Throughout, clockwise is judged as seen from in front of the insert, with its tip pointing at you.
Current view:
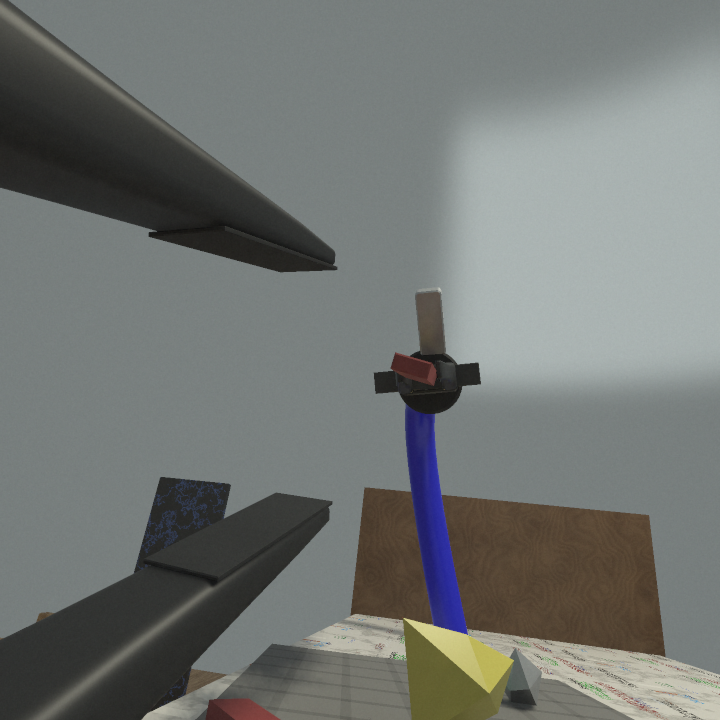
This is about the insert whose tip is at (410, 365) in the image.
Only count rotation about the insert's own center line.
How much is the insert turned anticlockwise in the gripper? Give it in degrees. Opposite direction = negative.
-22

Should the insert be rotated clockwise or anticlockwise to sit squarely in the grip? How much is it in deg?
22° anticlockwise
